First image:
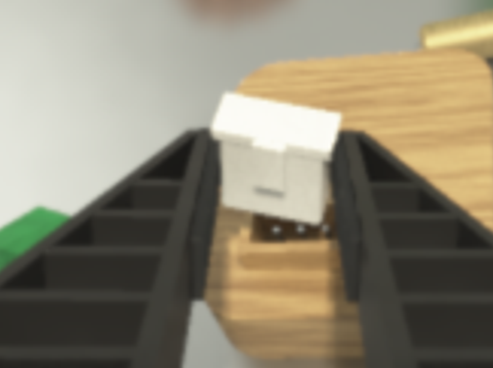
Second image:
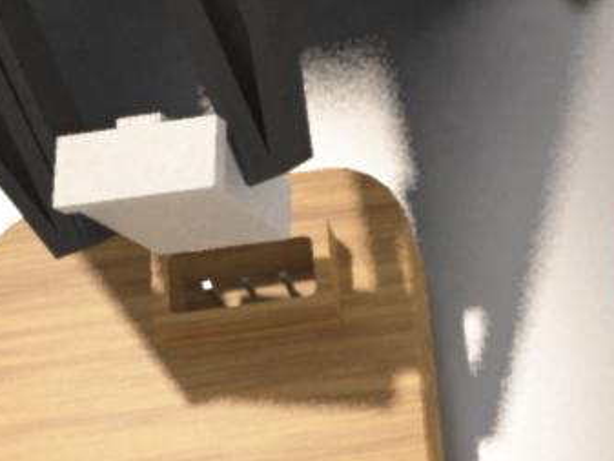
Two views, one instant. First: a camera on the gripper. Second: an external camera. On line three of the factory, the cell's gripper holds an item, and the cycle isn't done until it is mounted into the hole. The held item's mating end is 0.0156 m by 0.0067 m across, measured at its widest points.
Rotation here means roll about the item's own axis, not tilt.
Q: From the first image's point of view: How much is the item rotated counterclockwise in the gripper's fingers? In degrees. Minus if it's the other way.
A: -13

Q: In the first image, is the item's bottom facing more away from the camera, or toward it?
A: away
